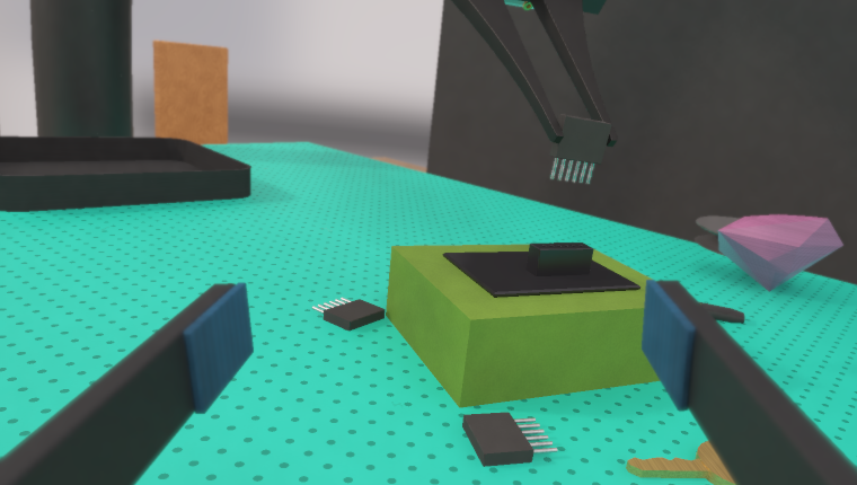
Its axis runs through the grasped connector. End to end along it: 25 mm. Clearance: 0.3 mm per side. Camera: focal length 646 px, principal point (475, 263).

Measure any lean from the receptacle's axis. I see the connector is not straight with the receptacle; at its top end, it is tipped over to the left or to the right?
It is tipped to the right.
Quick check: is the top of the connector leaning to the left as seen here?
No.
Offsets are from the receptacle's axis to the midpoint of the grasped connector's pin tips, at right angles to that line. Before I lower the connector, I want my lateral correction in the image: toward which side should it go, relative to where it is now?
The right.
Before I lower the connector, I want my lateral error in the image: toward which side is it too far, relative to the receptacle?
The left.
